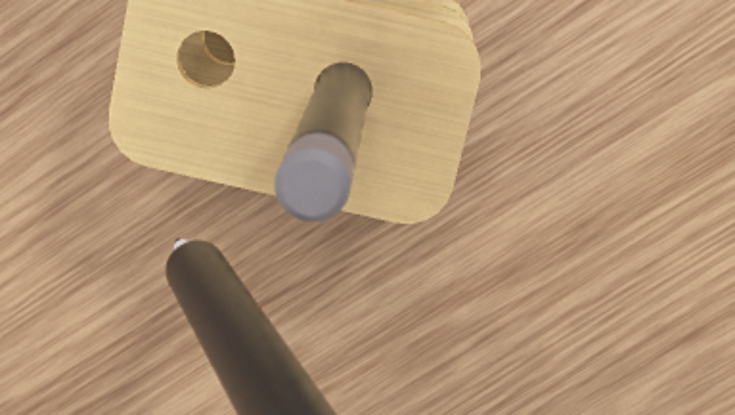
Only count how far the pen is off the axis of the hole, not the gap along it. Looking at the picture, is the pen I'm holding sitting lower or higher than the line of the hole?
lower
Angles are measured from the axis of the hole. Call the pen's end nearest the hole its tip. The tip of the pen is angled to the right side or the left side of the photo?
It is angled to the left side.
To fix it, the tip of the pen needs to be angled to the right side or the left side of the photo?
It needs to be angled to the right side.
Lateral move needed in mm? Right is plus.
2.7 mm
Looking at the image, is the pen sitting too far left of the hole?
Yes
